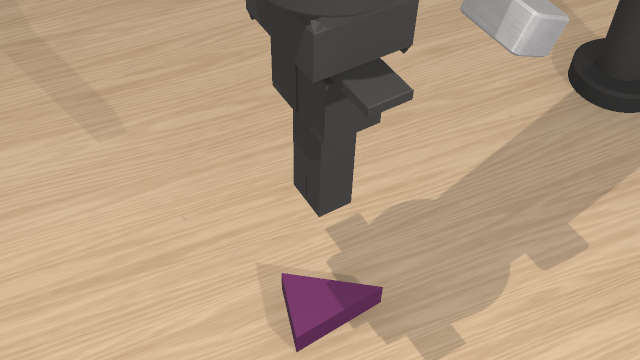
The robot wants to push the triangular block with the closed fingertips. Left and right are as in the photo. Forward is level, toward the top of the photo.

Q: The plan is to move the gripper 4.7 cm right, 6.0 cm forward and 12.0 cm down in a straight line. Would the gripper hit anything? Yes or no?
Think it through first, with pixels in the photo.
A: Path of the gripper's tip: (322, 194) to (382, 238)
Height above the table: 14.6 cm to 2.6 cm
Nothing is in the way.
Answer: No
